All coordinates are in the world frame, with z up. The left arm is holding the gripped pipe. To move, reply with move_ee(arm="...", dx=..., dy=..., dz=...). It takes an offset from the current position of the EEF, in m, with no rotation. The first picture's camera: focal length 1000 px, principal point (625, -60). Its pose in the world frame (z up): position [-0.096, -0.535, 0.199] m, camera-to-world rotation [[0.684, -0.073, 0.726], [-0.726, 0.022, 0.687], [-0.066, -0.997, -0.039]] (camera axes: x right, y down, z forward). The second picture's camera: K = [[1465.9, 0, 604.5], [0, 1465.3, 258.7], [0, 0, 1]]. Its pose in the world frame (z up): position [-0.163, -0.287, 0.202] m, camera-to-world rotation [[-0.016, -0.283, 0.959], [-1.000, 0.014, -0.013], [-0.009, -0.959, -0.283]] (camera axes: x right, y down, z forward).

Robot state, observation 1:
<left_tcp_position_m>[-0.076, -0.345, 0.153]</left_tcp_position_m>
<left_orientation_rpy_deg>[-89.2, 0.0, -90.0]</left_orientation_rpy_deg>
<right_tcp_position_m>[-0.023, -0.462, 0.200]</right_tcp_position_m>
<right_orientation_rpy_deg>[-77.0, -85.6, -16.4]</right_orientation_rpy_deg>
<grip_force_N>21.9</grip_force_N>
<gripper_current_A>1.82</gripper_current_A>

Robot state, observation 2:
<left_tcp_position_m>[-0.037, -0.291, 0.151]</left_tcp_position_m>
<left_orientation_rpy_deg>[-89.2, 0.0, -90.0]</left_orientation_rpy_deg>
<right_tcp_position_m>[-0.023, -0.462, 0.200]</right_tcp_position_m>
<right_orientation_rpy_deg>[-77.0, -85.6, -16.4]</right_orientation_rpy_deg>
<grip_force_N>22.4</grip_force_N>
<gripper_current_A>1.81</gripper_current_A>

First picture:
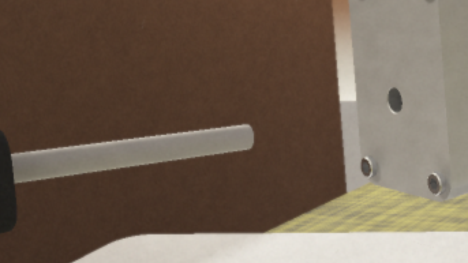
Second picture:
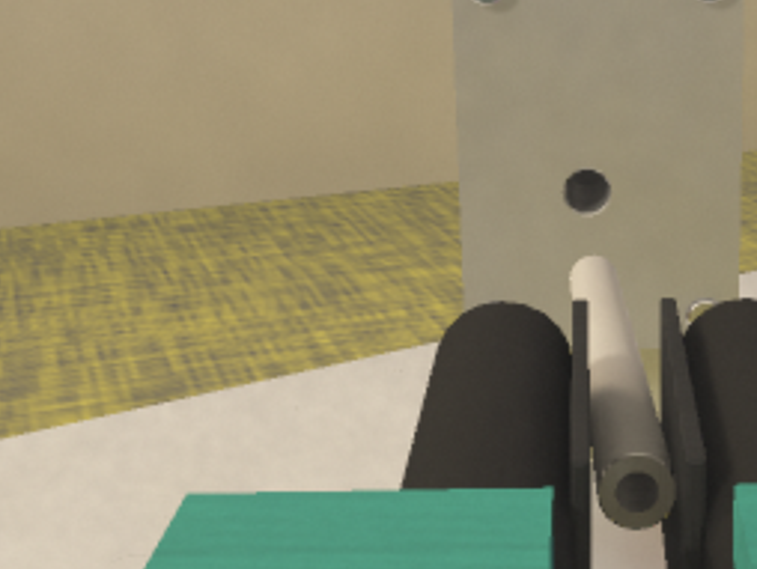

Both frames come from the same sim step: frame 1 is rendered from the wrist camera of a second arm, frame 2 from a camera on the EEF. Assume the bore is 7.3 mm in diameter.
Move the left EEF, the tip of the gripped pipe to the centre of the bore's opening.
move_ee(arm="left", dx=0.044, dy=0.001, dz=0.001)
